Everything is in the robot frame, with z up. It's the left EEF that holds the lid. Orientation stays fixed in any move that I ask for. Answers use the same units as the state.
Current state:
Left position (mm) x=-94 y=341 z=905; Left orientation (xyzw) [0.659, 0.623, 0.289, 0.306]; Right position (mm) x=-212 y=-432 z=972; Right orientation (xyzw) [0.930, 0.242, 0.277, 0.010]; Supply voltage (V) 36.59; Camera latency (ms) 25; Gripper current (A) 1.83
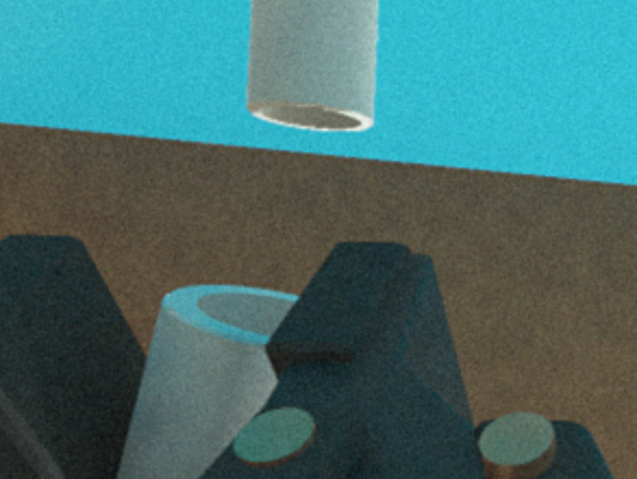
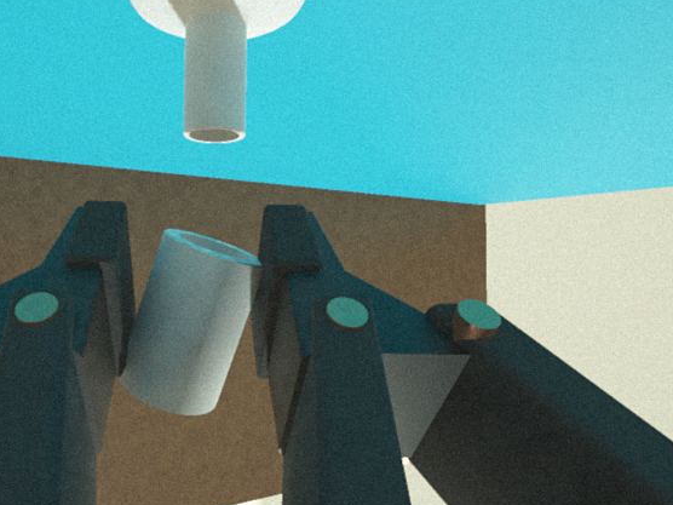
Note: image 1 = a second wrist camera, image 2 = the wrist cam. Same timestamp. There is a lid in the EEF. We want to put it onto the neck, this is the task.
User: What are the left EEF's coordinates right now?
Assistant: x=-94 y=341 z=905
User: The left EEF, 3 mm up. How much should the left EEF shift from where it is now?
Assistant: x=0 y=0 z=3
